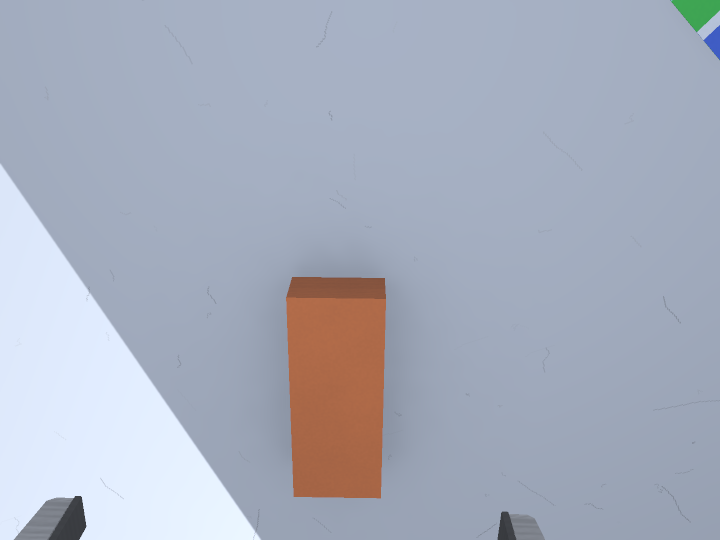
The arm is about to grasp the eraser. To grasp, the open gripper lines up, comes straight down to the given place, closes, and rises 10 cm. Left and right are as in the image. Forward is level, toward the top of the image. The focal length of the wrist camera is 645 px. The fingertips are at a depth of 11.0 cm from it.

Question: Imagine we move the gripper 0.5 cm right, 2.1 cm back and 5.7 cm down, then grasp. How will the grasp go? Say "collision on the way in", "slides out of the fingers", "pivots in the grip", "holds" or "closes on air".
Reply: holds
